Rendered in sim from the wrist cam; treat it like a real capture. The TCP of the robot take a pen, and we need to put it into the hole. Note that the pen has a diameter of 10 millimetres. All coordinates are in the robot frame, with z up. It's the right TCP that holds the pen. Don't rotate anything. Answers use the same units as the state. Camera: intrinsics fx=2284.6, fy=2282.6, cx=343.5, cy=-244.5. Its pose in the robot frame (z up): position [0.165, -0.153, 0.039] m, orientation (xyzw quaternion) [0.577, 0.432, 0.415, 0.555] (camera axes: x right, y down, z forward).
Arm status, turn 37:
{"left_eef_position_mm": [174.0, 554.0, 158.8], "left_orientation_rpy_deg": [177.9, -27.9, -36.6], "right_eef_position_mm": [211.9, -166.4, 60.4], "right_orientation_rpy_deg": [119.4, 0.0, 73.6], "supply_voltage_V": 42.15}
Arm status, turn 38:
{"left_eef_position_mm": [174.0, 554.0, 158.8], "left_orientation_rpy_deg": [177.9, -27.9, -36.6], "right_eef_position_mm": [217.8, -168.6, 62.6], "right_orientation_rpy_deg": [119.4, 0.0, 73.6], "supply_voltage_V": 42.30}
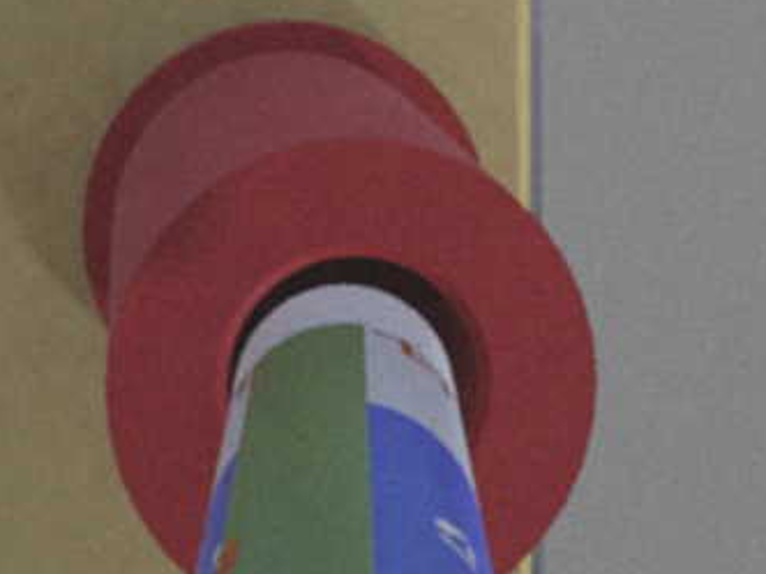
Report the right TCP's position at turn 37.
[211.9, -166.4, 60.4]

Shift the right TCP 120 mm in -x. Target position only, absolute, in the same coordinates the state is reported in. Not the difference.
[97.8, -168.6, 62.6]

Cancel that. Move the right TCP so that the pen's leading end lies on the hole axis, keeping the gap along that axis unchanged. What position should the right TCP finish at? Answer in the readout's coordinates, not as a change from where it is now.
[218.1, -167.8, 63.4]
